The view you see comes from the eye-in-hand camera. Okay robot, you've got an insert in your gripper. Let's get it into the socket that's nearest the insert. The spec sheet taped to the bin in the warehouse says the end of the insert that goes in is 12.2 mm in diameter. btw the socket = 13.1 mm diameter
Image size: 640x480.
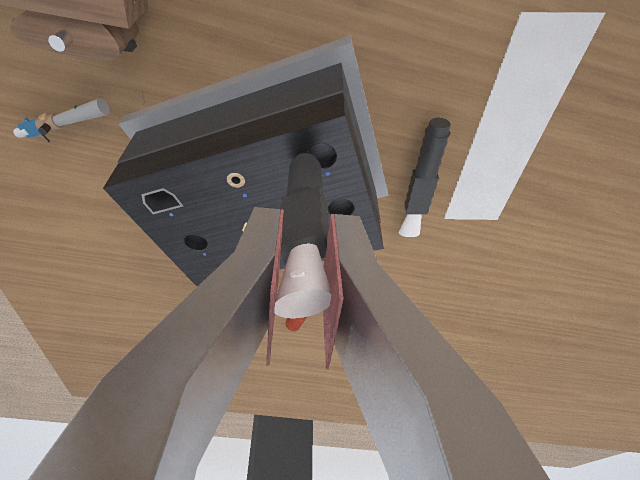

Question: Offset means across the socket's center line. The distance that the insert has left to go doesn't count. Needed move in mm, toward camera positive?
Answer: 3.8 mm
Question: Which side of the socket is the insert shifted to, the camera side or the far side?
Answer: The far side, 3.8 mm.
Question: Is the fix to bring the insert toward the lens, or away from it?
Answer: Toward the lens, 3.8 mm.
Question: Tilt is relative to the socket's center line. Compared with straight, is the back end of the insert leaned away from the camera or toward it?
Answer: Toward the camera
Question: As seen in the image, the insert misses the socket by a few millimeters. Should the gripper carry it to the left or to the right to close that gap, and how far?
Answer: To the right, 7.3 mm
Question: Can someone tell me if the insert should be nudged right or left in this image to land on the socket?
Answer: It should be nudged right.
